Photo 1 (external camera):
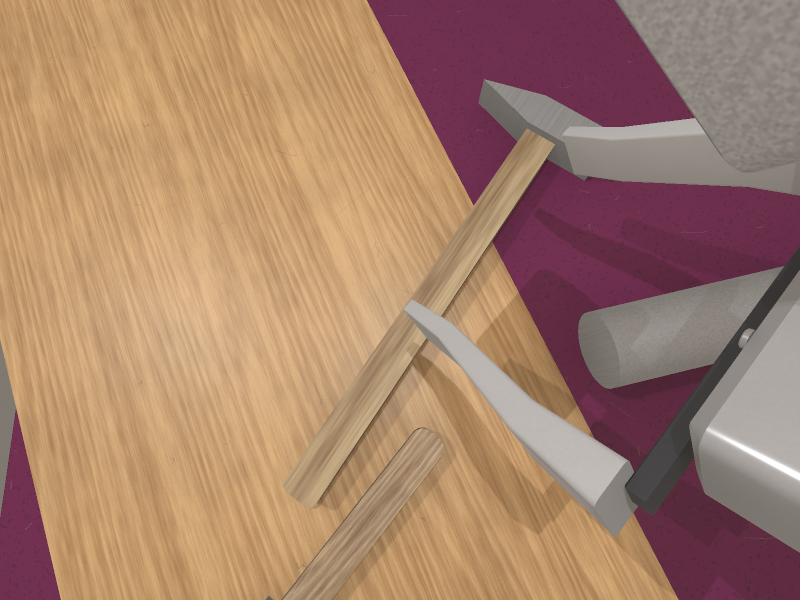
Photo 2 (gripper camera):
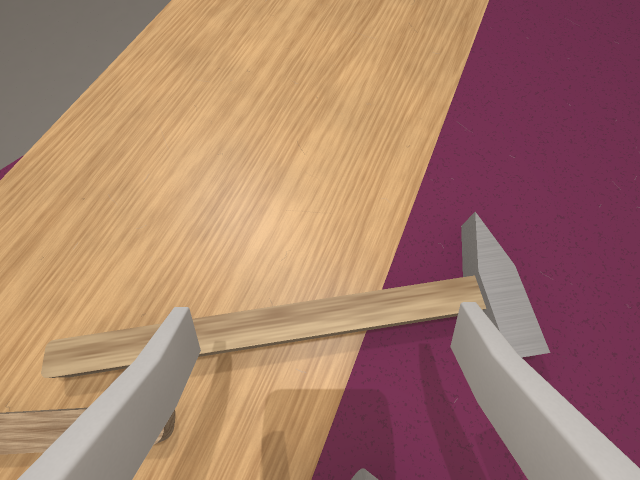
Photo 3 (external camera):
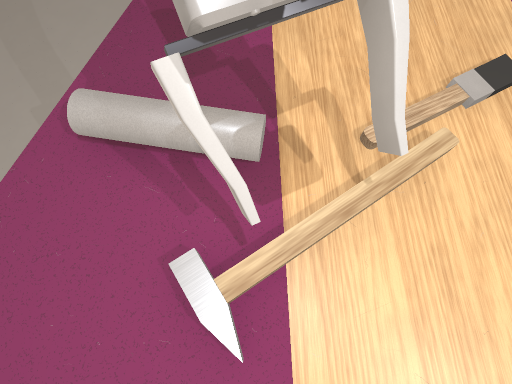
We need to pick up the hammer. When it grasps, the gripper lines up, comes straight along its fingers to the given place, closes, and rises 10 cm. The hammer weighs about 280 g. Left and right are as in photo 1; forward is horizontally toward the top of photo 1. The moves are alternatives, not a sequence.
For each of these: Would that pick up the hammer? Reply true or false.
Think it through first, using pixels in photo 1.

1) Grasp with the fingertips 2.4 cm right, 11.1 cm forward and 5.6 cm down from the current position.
Open fingertips: (459, 150) and (559, 45)
Their height above the table: 1.6 cm
Way in: clear.
The fingers overlap it by 2.3 cm from their tips.
Width at the pads: 2.1 cm
Once gripped, the pads press on it about 5° from head-on.
Weight: about 280 g
Center of mass: (532, 156)
The pads can hold that.
Answer: true

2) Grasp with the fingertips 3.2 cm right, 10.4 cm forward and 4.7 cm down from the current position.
Open fingertips: (474, 151) and (578, 42)
Their height above the table: 2.5 cm
Way in: clear.
The fingers overlap it by 0.8 cm from their tips.
Width at the pads: 2.1 cm
Once gripped, the pads press on it about 5° from head-on.
Weight: about 280 g
Center of mass: (532, 156)
The pads can hold that.
Answer: true

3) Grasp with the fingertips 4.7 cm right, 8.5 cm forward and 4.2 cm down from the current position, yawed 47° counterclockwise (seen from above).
Open fingertips: (544, 46) and (576, 198)
Their height above the table: 2.9 cm
Way in: clear.
The fingers overlap it by 0.1 cm from their tips.
They meet a corner or a slope.
That's too steep for friction to hold.
Answer: false
